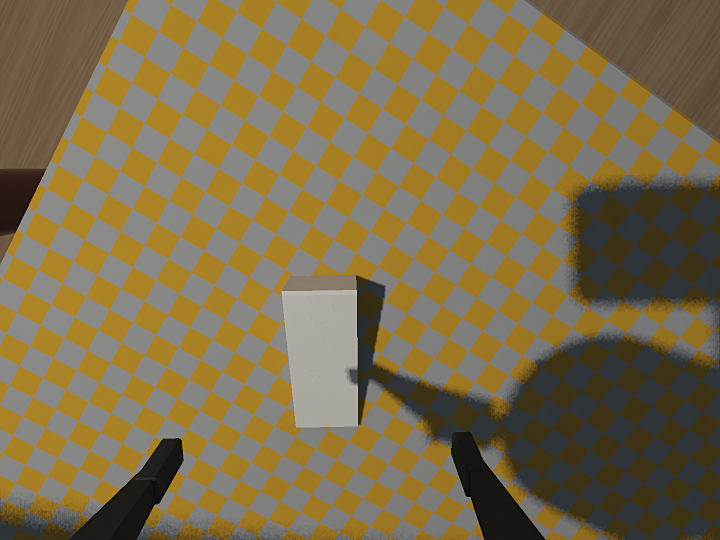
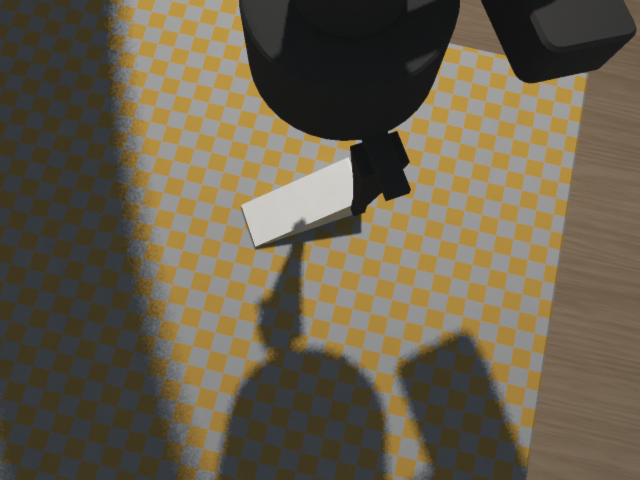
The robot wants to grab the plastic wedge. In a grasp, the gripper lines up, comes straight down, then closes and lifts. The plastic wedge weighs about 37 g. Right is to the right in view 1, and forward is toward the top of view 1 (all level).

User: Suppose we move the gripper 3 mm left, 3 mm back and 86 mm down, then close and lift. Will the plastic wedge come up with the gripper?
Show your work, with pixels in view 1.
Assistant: Open fingertips: [244, 341] and [404, 338]
Their height above the table: 25 mm
Way in: clear.
Between the pads: nothing. They close 3 mm short of it.
Answer: No

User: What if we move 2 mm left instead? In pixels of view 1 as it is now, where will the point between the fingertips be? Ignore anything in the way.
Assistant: [309, 446]

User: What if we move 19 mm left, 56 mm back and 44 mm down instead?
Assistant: [278, 513]
